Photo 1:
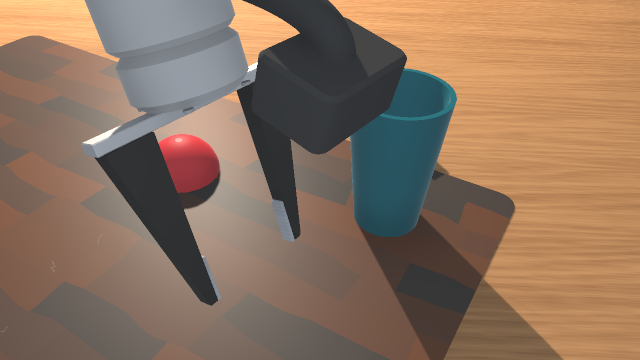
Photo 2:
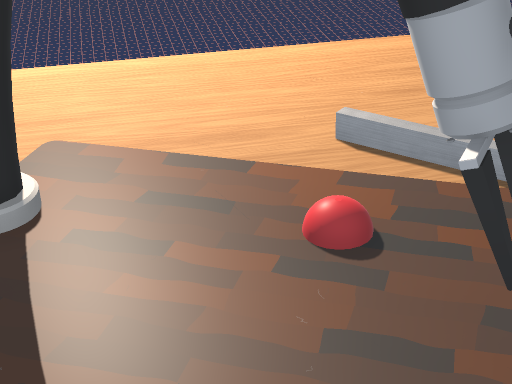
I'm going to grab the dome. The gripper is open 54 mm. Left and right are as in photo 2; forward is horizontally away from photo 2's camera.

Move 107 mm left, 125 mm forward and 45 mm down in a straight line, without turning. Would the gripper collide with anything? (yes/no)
yes
